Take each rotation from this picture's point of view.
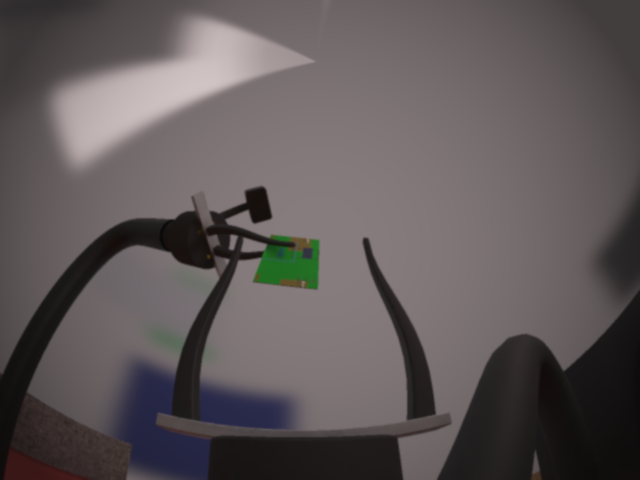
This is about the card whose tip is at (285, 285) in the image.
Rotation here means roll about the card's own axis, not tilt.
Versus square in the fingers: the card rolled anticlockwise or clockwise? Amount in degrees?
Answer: 15 degrees clockwise
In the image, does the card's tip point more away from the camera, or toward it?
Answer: toward
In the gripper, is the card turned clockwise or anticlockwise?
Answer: clockwise
